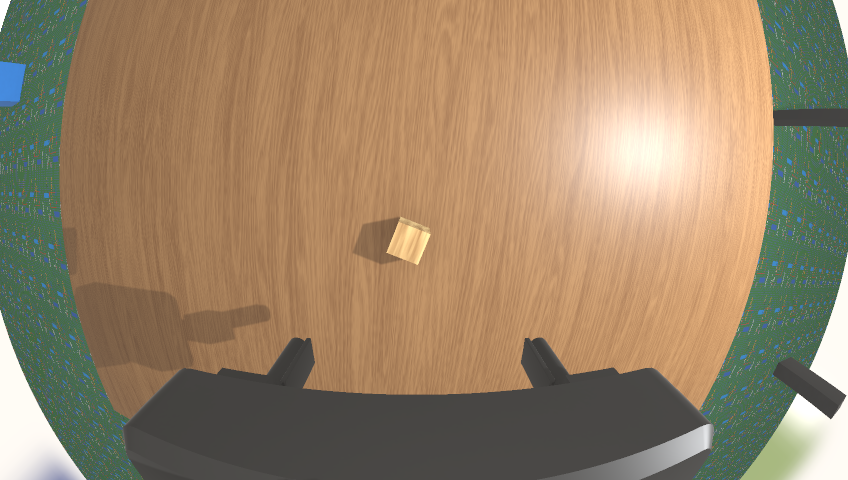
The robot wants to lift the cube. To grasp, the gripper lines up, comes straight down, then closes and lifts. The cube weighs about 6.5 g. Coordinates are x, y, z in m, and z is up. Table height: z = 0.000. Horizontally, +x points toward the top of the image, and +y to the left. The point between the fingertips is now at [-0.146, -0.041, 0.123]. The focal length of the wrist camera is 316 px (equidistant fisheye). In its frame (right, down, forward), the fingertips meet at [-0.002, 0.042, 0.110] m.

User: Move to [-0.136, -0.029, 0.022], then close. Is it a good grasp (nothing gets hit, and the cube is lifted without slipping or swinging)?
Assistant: No

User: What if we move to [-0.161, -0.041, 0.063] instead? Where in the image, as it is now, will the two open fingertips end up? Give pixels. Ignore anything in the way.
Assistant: [347, 316] and [488, 316]

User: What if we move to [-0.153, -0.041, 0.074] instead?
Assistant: [342, 311] and [493, 311]
